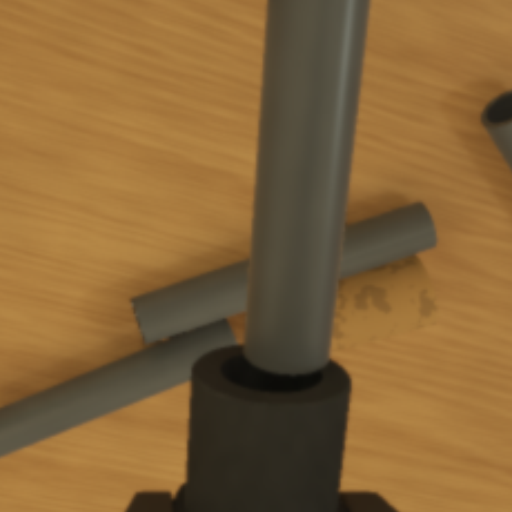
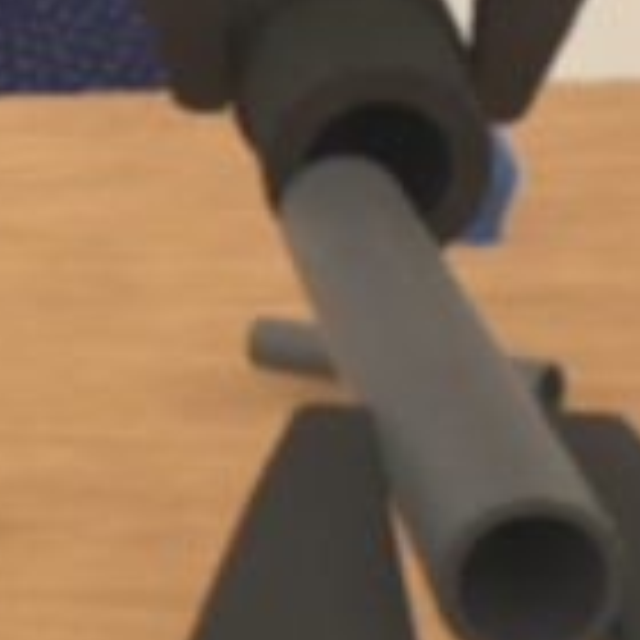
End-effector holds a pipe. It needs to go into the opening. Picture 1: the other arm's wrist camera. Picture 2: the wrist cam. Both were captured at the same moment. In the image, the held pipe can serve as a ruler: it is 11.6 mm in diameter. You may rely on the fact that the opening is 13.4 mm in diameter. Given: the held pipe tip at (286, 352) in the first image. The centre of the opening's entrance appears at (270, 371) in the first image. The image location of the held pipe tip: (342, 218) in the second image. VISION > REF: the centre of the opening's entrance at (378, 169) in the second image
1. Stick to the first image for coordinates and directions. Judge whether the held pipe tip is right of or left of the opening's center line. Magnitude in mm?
right, 1.8 mm
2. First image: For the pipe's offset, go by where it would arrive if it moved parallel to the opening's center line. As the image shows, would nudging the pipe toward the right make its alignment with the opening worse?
Yes
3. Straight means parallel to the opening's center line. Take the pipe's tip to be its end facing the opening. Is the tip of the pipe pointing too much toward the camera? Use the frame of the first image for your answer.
No
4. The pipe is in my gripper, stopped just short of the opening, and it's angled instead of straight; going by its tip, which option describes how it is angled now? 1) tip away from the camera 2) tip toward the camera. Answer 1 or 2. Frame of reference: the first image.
1
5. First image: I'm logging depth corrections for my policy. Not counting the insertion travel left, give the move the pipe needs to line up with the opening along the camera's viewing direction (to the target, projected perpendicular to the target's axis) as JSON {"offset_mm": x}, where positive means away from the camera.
{"offset_mm": -5.1}
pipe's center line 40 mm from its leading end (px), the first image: (313, 59)
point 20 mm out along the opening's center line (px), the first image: (283, 226)
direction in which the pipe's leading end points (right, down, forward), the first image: [0.03, 0.87, 0.50]
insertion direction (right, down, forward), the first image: [0.00, 0.92, 0.38]
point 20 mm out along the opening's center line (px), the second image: (410, 268)
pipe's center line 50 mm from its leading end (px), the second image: (458, 440)
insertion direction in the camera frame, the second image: [0.04, -0.37, 0.93]
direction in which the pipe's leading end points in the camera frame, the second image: [0.00, -0.24, 0.97]
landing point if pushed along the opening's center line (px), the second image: (341, 214)
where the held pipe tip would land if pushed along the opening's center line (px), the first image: (285, 358)
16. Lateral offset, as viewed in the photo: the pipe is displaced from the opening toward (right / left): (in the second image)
Left
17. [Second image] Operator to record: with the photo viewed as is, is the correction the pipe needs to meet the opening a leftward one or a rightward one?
Rightward
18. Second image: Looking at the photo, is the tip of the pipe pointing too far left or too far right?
It's pointing too far left.
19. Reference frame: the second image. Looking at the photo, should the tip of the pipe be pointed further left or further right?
It should be pointed further right.
